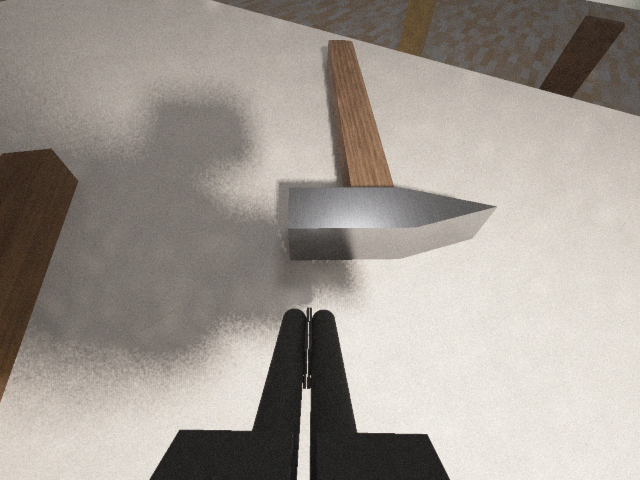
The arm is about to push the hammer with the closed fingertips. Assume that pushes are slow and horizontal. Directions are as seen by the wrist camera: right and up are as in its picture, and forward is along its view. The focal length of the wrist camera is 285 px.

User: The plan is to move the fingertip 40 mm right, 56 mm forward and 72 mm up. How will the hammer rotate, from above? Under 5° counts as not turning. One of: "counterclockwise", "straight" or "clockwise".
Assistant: straight

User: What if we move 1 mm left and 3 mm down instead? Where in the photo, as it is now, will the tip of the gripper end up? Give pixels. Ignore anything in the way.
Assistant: [306, 328]

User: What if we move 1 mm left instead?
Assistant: [306, 321]

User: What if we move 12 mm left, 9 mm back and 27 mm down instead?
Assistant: [278, 394]

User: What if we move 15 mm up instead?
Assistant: [309, 286]

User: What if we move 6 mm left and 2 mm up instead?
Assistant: [294, 315]

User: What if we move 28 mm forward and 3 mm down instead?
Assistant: [311, 312]
